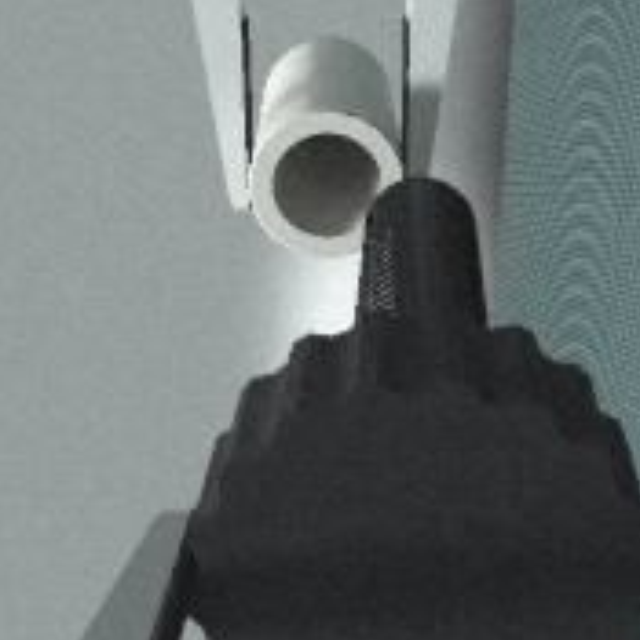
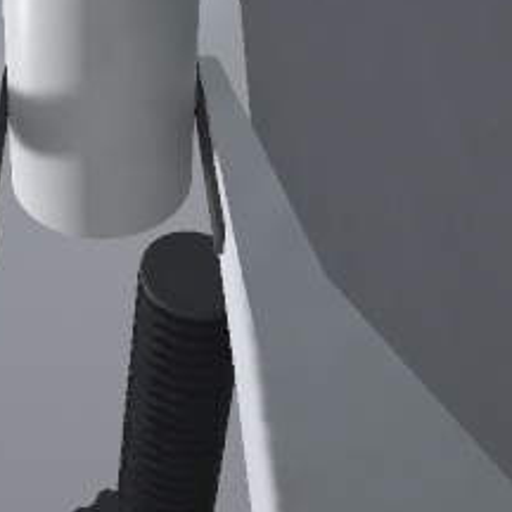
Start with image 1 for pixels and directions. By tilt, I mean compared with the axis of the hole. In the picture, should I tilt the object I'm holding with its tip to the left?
Yes
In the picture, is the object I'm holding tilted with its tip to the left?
No
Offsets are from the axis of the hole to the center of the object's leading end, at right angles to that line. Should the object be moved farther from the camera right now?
No
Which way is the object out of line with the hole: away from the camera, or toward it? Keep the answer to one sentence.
It is out of line away from the camera.
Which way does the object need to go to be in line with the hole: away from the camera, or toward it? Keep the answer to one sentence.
It needs to go toward the camera.
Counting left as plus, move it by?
16.2 mm
